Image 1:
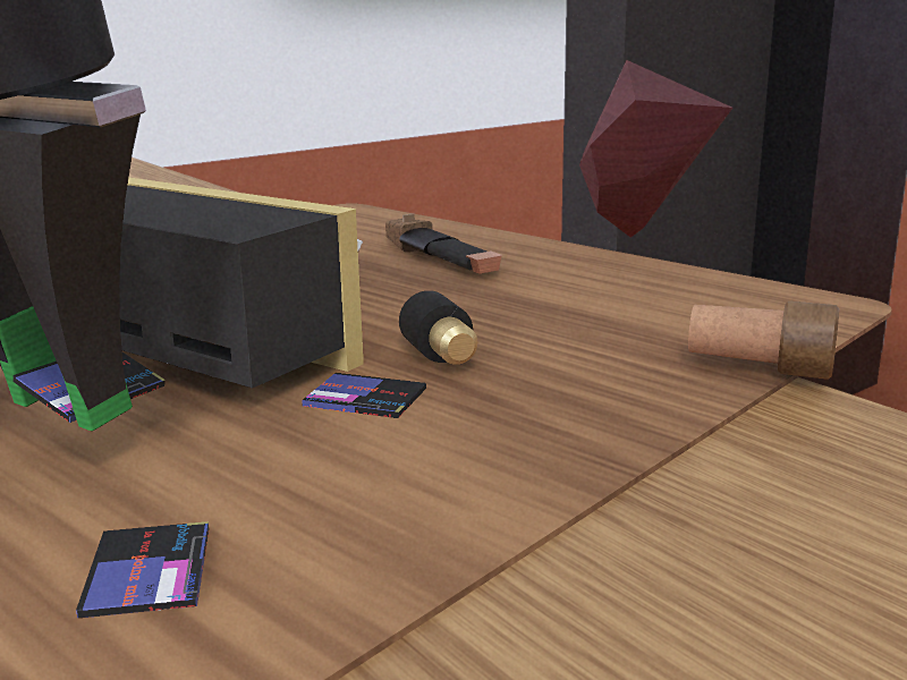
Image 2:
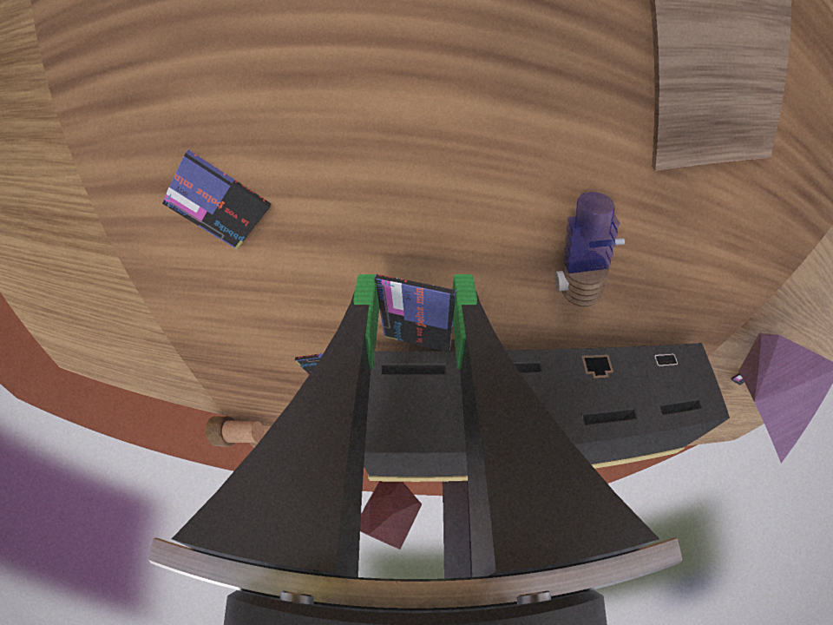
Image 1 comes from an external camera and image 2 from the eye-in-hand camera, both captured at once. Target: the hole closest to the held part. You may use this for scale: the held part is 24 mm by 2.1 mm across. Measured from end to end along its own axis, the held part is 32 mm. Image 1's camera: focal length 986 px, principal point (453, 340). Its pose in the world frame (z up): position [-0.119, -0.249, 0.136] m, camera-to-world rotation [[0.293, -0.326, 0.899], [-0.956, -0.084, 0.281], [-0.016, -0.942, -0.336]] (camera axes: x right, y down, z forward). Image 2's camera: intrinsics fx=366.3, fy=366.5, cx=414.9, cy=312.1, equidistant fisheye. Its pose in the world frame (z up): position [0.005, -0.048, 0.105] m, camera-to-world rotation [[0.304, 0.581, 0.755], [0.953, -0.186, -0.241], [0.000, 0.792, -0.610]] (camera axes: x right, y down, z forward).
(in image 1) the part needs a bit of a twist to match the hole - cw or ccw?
ccw
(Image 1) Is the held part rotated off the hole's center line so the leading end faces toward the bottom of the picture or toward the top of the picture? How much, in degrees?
down, 1°
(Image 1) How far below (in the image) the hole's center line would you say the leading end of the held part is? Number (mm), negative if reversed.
-2.1
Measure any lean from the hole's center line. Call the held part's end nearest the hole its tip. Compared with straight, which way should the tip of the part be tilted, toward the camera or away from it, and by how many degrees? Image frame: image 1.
Toward the camera, 2°
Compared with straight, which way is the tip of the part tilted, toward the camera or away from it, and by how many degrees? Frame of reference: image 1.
Away from the camera, 2°
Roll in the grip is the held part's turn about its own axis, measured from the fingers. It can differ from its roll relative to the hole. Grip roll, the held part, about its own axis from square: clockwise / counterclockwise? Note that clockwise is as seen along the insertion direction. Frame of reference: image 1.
clockwise
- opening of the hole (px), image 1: (200, 348)
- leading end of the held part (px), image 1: (137, 364)
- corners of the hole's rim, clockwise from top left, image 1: (171, 334), (229, 349), (230, 362), (172, 346)
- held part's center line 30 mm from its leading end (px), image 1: (47, 396)
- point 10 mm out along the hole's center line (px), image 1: (174, 357)
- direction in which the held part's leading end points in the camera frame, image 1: [0.55, -0.27, 0.79]
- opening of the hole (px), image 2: (413, 368)
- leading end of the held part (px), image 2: (417, 342)
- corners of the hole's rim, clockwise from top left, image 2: (382, 364), (445, 364), (445, 373), (381, 373)
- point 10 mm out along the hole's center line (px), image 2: (413, 356)
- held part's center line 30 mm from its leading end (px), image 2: (414, 288)
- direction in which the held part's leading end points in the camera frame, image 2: [0.03, 0.59, 0.81]
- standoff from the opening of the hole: 22.5 mm
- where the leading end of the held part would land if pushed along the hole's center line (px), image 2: (416, 372)
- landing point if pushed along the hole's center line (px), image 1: (196, 342)
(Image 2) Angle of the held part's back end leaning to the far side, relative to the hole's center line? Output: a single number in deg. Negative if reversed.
-1
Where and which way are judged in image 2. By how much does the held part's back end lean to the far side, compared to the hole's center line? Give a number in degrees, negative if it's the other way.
-1
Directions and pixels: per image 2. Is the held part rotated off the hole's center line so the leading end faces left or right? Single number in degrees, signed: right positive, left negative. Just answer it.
+2
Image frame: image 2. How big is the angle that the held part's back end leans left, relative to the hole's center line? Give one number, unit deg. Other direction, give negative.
+2
